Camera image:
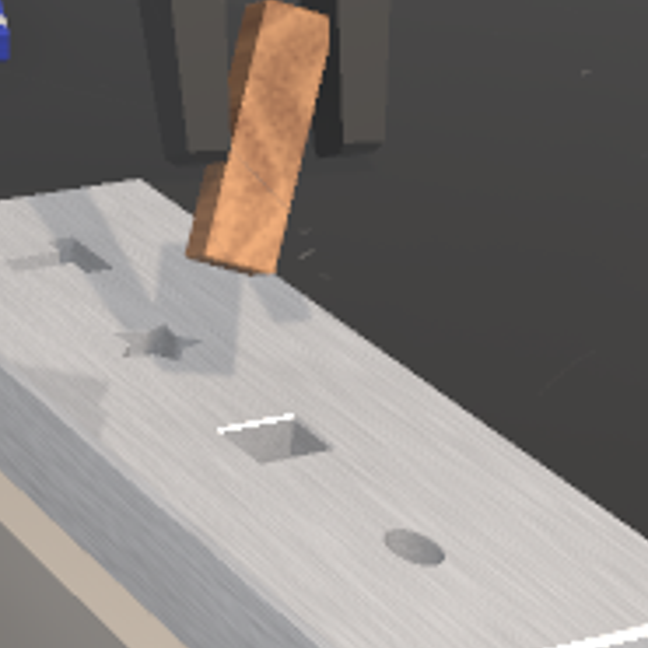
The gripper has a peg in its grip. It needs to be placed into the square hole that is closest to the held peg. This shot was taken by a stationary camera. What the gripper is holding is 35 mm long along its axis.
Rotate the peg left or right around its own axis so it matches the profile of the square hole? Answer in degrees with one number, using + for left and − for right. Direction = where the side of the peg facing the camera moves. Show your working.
Across its tip, its midline runs from (193, 257) to (262, 276)
Matched to the square hole, that would run from (197, 257) to (258, 276)
So it's rolled about 15° left
Final answer: -15
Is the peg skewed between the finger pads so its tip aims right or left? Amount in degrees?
18 degrees left
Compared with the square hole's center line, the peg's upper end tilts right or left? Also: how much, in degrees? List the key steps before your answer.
Tip at (228, 266)
30 mm back along its center line: (281, 48)
If it were straight, that would be at (236, 50)
The difference has a component of 44.6 px right
At about 7.61 px/mm, that's 44.6 / 7.61 = 5.9 mm
Its upper end leans asin(5.9 / 30) = 11° that way, so its tip points left
Final answer: 11 degrees right
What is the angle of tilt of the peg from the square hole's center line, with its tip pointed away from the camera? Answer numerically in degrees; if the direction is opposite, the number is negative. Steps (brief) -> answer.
If it were straight, the peg would be seen about 68° from end-on
It's seen about 95° from end-on
Its upper end leans 95 - 68 = 27° farther from the camera, so its tip points closer to the camera
Final answer: -27
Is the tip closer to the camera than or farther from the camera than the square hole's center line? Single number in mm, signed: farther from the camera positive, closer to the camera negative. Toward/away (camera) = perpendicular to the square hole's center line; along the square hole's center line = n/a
5.0
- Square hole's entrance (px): (277, 438)
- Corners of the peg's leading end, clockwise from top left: (183, 258), (204, 257), (273, 275), (251, 276)
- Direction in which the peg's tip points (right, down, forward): [-0.24, 0.95, -0.19]
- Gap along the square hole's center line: 22.0 mm
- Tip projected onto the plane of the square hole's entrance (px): (222, 420)
